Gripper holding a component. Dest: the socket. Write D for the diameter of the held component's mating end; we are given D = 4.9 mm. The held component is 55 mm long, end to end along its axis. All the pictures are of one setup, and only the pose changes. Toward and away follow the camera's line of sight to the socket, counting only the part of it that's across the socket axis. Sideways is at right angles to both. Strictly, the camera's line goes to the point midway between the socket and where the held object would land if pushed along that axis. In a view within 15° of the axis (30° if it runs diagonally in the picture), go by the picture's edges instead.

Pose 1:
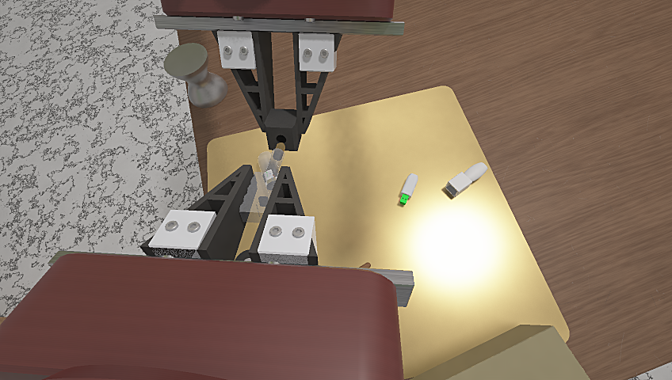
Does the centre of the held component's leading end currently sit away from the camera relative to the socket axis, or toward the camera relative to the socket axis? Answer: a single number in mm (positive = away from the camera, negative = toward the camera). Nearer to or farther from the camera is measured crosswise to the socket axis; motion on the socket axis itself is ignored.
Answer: 3.1
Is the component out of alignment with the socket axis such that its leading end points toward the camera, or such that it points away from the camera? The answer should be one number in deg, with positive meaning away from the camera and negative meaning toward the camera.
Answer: 0.0
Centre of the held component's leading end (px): (281, 144)
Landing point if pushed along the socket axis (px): (281, 144)
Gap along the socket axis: 0.1 mm

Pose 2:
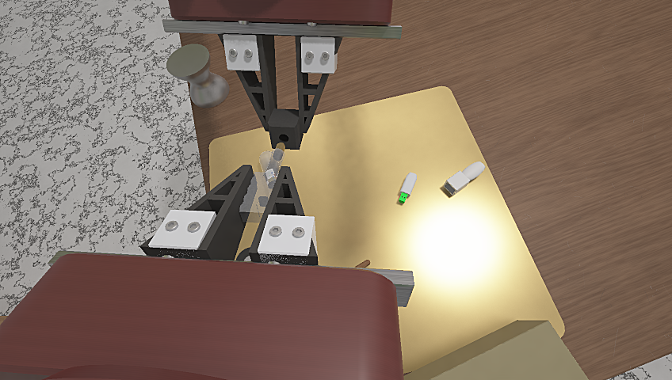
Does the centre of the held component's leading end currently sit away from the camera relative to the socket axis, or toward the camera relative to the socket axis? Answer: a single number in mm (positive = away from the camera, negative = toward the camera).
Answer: 0.0
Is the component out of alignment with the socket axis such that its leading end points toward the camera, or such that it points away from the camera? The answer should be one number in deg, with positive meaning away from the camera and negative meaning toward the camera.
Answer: 0.0
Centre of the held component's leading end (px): (281, 144)
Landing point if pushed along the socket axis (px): (283, 138)
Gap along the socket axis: 6.2 mm

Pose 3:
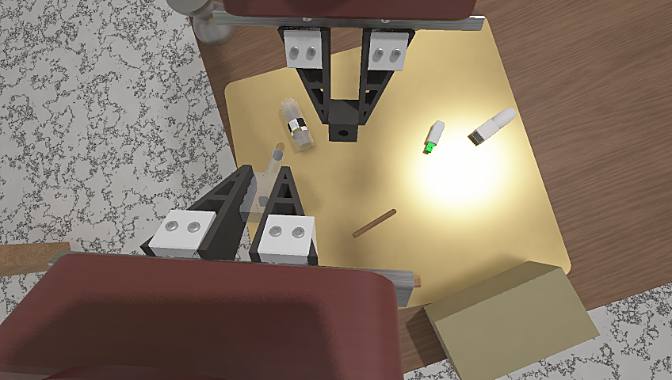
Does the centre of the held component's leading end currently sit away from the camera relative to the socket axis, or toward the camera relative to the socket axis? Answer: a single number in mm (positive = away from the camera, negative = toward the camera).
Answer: 6.4
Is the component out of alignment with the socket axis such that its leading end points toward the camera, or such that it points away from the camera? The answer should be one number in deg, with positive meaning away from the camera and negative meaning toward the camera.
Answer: 15.7
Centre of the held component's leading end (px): (281, 144)
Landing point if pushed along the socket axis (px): (283, 132)
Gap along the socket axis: 8.5 mm
